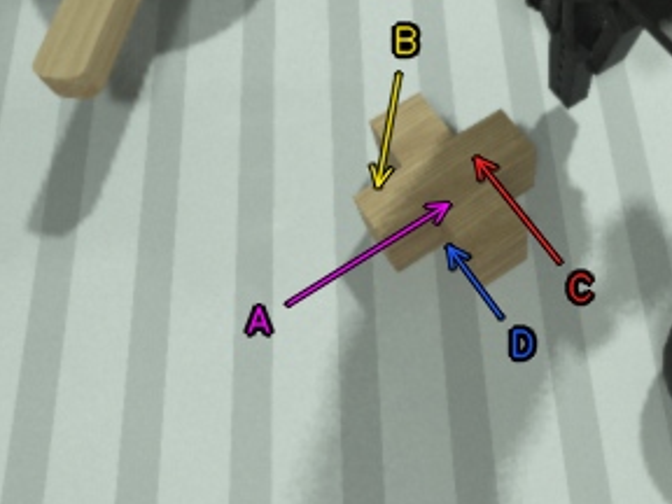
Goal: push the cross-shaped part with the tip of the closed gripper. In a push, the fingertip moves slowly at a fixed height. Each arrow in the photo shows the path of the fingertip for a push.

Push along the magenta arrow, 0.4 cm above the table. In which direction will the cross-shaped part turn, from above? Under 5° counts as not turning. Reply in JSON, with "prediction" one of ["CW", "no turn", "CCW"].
{"prediction": "no turn"}
